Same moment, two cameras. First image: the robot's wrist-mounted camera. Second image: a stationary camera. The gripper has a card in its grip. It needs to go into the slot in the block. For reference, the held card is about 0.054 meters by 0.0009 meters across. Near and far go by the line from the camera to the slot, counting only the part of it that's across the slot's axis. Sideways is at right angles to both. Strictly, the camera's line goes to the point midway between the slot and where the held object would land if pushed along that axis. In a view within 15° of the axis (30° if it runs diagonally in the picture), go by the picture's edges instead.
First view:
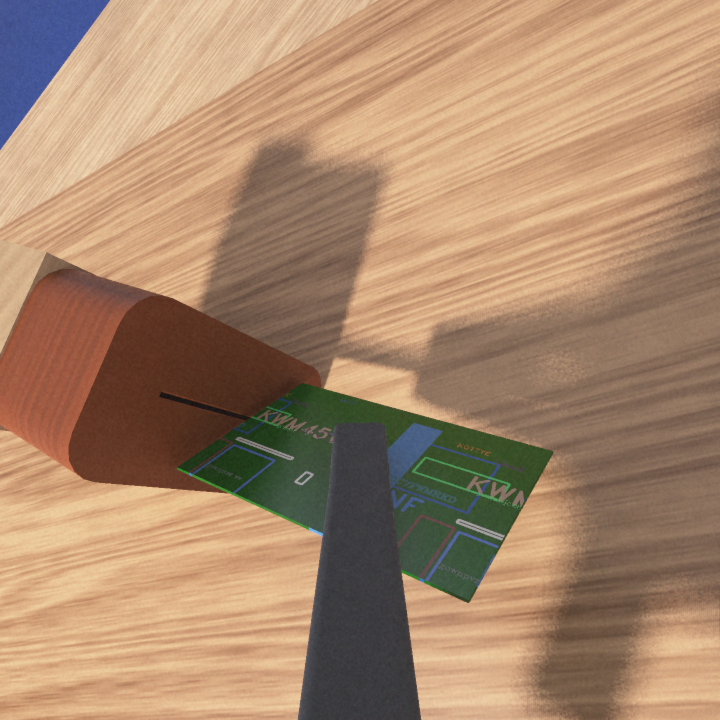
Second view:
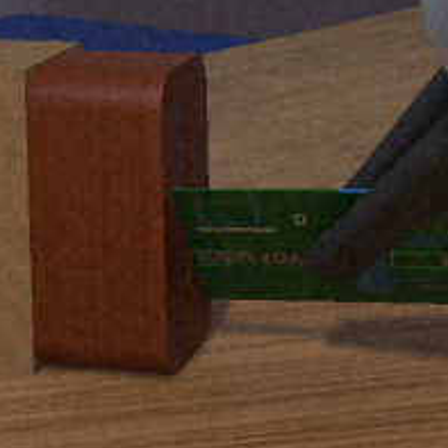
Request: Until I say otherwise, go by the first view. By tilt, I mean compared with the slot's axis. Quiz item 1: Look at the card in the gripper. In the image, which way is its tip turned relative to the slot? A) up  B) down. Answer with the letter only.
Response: B

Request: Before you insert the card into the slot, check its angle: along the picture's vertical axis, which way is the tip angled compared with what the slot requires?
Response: Down

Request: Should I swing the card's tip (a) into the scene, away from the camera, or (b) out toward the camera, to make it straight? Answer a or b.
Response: b

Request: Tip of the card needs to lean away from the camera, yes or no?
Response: No

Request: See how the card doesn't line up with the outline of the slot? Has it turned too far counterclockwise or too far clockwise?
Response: counterclockwise

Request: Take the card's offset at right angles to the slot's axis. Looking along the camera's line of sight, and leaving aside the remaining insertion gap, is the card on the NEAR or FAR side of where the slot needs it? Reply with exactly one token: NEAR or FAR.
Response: FAR

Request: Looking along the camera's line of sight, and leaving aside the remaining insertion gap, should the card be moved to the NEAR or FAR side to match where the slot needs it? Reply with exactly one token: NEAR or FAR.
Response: NEAR

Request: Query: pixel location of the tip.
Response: [246, 421]

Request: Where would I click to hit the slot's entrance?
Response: [230, 414]

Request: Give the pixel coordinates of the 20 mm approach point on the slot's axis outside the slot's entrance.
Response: [280, 435]

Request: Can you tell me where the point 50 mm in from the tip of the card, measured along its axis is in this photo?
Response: [382, 468]

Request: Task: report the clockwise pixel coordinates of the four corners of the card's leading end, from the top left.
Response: [180, 464], [299, 384], [299, 386], [181, 466]

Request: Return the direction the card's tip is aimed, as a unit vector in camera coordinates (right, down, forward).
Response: [-0.83, -0.19, 0.53]

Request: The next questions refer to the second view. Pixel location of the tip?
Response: [189, 245]

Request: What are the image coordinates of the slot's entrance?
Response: [187, 219]

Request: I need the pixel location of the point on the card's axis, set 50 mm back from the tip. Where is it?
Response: [361, 247]

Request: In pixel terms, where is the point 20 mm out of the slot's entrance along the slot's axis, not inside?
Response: [254, 223]

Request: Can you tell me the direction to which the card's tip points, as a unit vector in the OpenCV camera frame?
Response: [-0.95, 0.03, 0.30]

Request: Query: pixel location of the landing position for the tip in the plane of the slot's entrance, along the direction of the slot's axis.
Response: [187, 245]

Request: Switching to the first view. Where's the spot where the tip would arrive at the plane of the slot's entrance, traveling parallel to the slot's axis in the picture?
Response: [245, 420]

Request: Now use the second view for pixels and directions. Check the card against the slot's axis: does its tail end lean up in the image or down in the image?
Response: Up

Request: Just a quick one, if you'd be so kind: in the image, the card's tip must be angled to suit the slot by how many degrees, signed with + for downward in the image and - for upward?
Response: -3°
